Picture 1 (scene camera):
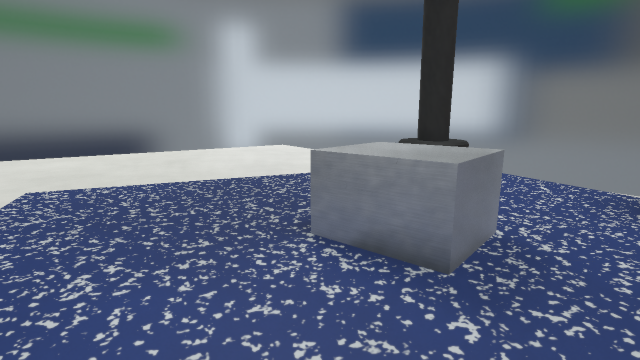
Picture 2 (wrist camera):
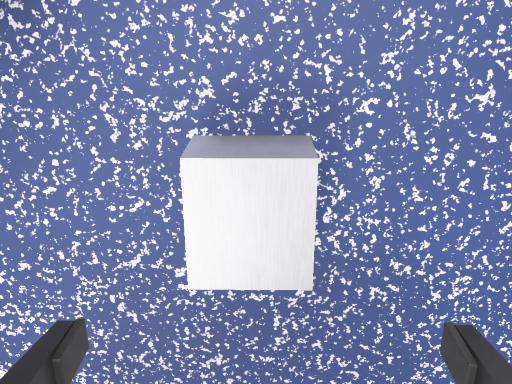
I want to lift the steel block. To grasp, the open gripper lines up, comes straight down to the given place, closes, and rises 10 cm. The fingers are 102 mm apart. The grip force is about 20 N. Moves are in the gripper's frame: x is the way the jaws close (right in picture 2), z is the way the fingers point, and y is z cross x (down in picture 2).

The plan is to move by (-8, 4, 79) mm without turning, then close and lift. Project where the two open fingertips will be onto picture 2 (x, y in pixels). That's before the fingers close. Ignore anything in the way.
(133, 228) and (361, 230)

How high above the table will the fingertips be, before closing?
42 mm

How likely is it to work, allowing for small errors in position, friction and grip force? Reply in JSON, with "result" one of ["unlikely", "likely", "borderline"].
{"result": "unlikely"}
